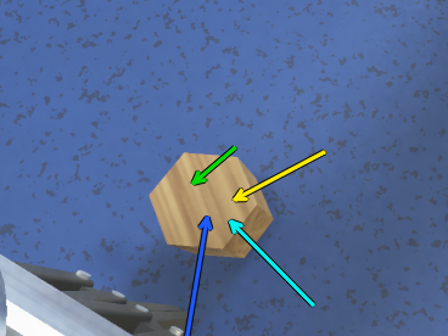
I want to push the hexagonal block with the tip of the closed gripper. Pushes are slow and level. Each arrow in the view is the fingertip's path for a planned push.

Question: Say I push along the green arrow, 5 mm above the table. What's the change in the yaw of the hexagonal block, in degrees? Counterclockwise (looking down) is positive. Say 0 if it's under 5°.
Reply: 31
